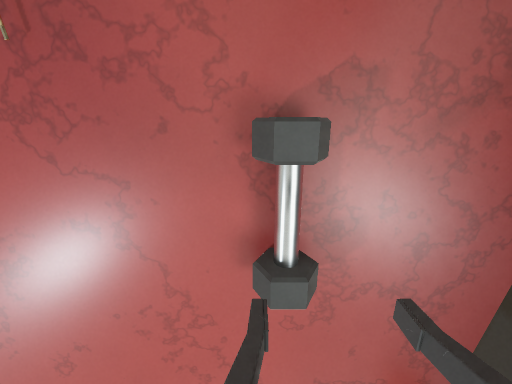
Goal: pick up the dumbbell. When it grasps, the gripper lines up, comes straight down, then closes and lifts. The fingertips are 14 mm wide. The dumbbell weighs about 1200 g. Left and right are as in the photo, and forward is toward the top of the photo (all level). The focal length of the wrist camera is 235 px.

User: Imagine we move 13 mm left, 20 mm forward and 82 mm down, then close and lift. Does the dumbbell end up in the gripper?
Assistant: No.
